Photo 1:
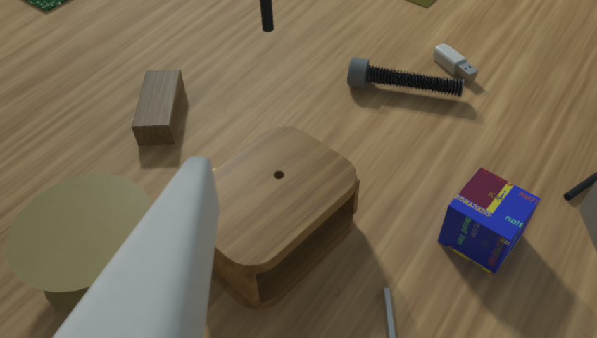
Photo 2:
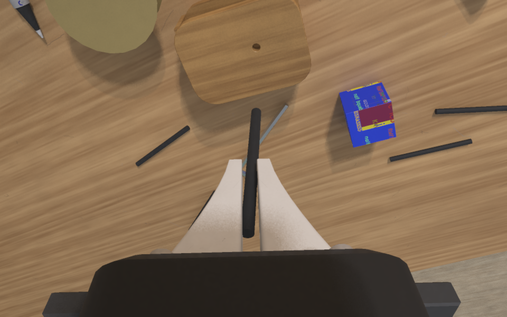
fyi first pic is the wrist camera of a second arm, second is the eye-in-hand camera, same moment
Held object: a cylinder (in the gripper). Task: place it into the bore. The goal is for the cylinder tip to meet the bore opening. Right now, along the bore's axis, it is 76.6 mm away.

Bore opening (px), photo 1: [279, 174]
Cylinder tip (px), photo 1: [268, 28]
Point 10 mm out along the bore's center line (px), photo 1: [277, 160]
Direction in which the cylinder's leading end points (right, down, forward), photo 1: [0.02, 0.64, 0.77]
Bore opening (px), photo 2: [256, 47]
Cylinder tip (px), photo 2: [256, 112]
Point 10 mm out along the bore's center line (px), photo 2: [255, 54]
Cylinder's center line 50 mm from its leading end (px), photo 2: [249, 199]
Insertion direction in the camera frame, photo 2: [0.03, -0.63, 0.77]
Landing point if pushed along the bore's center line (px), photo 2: [259, 41]
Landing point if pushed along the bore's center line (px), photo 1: [279, 168]

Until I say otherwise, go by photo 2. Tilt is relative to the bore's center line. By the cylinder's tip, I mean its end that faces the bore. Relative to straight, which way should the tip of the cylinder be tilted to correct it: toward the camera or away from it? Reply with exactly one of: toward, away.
away

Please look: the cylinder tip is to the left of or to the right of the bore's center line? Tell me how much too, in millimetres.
Right, 2 mm

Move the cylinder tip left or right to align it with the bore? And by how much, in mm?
Left, 2 mm

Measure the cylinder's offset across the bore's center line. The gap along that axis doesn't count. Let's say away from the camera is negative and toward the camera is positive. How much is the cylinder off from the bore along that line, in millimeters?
+4 mm

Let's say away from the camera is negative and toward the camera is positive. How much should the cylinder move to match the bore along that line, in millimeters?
-4 mm
